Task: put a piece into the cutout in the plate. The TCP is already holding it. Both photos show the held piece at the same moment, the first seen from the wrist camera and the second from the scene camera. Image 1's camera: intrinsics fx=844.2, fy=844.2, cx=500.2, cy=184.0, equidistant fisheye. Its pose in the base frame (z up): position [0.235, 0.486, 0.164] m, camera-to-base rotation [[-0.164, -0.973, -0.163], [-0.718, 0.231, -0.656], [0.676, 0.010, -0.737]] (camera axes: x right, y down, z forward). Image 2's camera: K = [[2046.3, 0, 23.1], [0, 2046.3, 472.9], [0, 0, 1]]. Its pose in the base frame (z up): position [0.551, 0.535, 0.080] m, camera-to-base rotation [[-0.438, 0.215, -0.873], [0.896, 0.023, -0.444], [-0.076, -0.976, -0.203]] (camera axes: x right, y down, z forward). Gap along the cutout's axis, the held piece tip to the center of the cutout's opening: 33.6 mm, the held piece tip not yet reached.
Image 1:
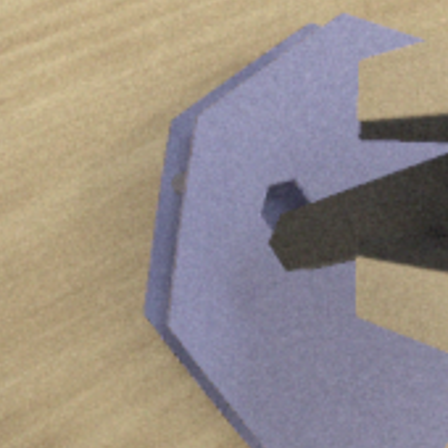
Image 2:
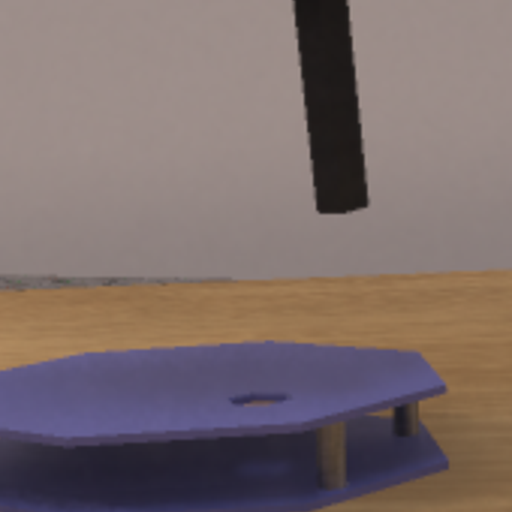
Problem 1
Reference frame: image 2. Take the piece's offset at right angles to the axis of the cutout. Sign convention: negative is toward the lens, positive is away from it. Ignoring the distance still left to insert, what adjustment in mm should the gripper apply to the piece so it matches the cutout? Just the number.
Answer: 5.4

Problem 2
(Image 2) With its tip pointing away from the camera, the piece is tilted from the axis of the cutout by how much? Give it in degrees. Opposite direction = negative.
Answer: 10.7

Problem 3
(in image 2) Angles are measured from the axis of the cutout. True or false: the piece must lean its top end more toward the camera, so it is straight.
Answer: False

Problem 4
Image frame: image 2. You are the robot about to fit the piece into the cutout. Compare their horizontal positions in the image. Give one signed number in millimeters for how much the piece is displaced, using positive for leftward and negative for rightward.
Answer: -15.9 mm

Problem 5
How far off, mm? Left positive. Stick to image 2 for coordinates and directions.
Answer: -15.9 mm

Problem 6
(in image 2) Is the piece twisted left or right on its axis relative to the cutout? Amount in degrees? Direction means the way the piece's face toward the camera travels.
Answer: 13.3 degrees left

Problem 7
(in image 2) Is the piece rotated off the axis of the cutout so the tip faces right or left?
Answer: right

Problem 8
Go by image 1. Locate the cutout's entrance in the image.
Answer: (287, 208)

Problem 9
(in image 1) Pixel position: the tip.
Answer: (296, 242)

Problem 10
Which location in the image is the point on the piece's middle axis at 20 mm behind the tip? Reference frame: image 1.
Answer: (360, 223)

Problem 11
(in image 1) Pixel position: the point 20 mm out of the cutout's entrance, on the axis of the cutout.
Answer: (340, 211)

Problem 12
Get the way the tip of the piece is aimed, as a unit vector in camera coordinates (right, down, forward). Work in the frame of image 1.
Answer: [-0.63, 0.18, 0.75]

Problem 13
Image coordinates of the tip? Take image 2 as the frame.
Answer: (342, 206)

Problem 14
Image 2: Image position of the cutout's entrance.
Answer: (260, 398)

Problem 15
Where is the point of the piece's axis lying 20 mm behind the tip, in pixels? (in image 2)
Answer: (330, 92)

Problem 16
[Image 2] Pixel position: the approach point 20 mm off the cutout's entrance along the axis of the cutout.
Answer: (254, 287)

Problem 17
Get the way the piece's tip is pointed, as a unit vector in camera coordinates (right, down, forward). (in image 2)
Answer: [0.16, 0.91, 0.37]

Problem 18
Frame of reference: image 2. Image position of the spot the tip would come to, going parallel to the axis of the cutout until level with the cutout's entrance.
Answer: (351, 399)

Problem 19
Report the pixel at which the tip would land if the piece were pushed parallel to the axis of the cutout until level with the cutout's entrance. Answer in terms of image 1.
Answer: (211, 230)
